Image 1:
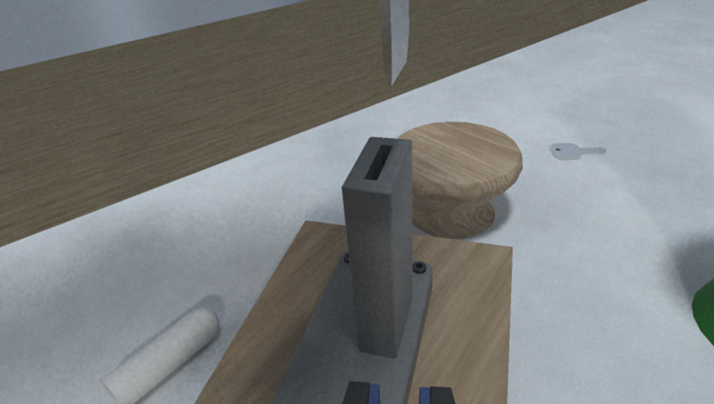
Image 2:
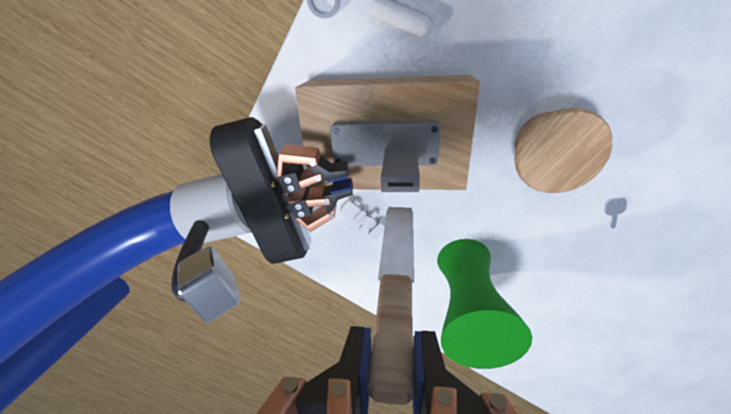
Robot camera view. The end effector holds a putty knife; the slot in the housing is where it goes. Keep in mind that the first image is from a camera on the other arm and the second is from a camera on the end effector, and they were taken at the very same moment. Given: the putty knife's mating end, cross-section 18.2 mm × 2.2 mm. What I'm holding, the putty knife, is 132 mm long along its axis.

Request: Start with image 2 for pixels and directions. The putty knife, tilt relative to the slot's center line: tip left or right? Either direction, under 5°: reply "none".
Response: none
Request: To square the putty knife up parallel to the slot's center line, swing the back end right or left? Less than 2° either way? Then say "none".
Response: none
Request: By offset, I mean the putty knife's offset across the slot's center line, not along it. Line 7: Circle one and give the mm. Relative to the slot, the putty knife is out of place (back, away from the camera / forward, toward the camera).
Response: Back, away from the camera, 6 mm
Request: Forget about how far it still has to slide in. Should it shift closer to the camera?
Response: Yes
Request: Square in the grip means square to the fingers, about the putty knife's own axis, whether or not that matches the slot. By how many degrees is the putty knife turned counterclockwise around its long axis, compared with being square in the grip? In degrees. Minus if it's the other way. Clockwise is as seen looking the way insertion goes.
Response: 0
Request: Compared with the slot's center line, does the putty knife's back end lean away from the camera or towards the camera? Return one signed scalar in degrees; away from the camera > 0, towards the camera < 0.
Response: 0
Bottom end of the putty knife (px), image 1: (397, 73)
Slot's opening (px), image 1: (379, 161)
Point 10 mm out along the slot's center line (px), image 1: (377, 130)
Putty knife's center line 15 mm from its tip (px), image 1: (395, 10)
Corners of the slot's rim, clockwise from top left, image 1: (381, 144), (393, 145), (377, 180), (363, 179)
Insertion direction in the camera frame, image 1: [0.07, 0.81, 0.58]
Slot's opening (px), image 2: (400, 184)
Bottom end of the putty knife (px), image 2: (399, 207)
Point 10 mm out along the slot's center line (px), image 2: (400, 190)
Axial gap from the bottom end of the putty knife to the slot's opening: 26 mm
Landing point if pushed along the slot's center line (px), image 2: (400, 191)
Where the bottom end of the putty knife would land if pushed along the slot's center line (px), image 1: (399, 163)
